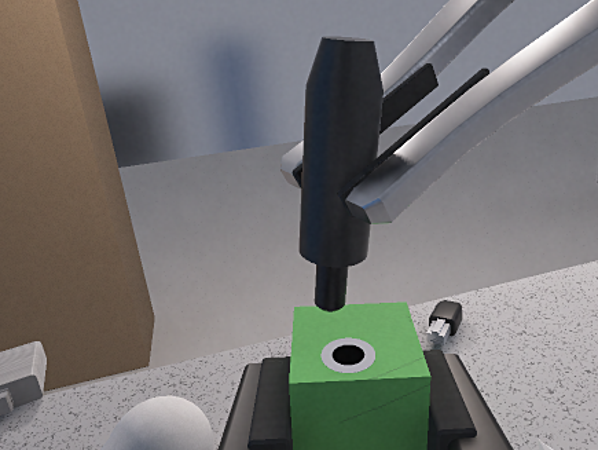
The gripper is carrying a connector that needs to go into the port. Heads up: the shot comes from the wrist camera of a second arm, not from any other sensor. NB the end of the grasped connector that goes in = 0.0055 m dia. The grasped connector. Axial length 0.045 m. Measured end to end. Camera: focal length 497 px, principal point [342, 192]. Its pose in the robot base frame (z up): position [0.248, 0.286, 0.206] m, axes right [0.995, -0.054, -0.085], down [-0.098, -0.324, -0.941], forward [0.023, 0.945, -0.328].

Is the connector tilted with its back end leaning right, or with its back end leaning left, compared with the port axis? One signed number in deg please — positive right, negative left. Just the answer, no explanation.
5

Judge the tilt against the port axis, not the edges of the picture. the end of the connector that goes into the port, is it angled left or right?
left

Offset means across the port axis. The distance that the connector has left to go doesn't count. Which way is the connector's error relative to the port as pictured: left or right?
Left

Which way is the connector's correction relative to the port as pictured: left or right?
Right

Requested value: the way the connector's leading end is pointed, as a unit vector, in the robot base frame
[-0.15, 0.03, -0.99]

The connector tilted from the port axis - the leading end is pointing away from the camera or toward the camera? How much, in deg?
away, 1°

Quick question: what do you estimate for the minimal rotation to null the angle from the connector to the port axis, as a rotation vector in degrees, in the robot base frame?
[-1, -5, 0]

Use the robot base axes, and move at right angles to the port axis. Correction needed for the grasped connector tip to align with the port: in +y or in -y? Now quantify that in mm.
+y, 1.3 mm

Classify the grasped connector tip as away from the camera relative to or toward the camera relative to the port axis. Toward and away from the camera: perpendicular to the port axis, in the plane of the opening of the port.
toward

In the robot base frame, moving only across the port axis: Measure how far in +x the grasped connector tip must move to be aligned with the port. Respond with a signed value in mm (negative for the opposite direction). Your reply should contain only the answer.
3.3

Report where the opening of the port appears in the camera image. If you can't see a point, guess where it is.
[348, 354]

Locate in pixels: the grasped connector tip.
[329, 305]

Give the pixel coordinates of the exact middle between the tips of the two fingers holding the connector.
[320, 193]

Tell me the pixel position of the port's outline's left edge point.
[332, 355]

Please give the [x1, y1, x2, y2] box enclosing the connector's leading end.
[318, 299, 340, 312]

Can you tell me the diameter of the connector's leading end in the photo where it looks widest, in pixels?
22 px

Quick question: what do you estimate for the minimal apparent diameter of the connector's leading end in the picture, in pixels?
12 px

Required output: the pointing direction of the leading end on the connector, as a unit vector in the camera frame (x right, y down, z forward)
[-0.07, 0.93, 0.35]

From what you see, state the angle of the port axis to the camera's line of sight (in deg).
52°

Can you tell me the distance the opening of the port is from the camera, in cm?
9.8 cm

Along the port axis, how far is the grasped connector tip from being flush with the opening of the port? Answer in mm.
11.5 mm

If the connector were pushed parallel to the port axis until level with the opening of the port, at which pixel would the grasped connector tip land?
[331, 360]
